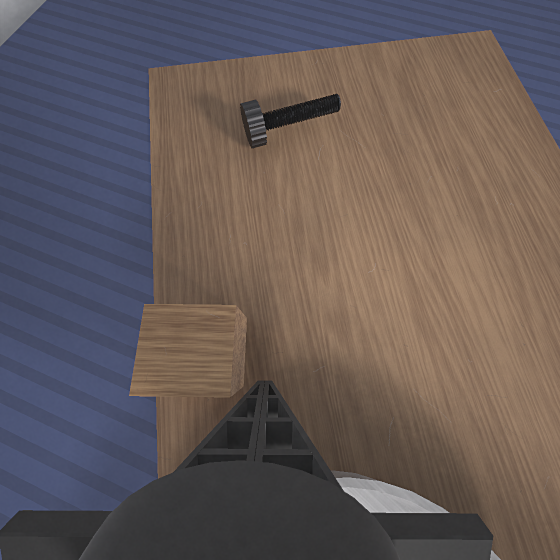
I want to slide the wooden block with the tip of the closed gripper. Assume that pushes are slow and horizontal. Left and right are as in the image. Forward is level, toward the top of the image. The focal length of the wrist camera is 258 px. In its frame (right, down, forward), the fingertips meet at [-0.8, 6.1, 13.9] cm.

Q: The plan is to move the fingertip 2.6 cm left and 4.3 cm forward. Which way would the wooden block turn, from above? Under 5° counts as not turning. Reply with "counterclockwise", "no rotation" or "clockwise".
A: counterclockwise

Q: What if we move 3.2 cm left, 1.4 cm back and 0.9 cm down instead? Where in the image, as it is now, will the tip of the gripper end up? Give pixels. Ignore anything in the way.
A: [208, 418]
